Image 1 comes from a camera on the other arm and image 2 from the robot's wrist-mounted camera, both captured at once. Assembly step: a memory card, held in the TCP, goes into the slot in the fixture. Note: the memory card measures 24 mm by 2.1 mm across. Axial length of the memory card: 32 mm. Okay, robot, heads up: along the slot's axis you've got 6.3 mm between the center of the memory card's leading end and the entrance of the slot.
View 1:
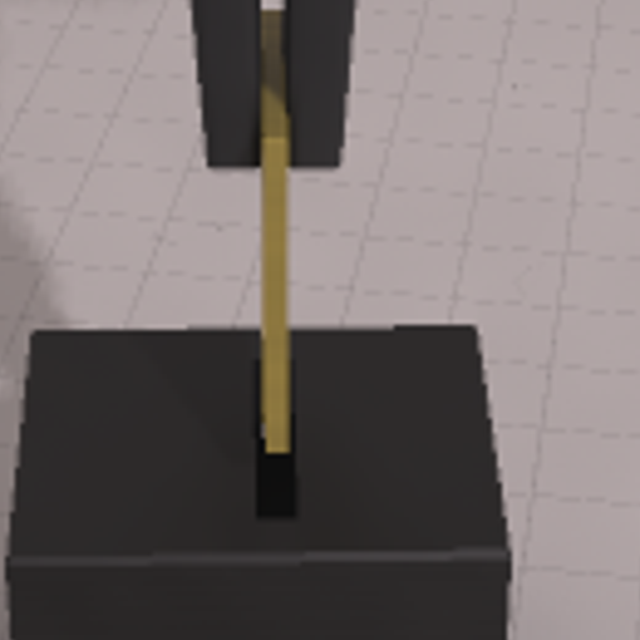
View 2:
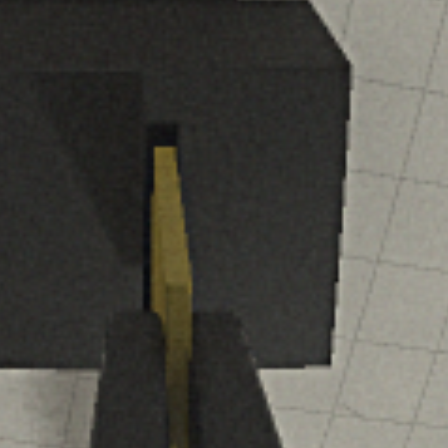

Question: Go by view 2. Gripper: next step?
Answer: It's lined up and straight, so guide it straight in.
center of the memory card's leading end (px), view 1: [274, 377]
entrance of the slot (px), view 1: [274, 435]
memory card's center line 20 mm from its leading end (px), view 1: [273, 192]
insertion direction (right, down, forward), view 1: [-0.02, 0.82, 0.58]
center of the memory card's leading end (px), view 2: [162, 250]
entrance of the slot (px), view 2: [160, 231]
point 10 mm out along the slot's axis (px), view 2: [163, 269]
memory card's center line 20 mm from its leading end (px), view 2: [169, 339]
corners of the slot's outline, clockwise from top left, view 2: [144, 123], [179, 123], [175, 331], [142, 331]
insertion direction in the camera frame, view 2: [-0.01, -0.28, 0.96]
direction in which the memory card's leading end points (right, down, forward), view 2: [-0.01, -0.28, 0.96]
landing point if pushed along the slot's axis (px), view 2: [160, 227]
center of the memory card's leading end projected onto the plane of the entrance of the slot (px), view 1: [274, 432]
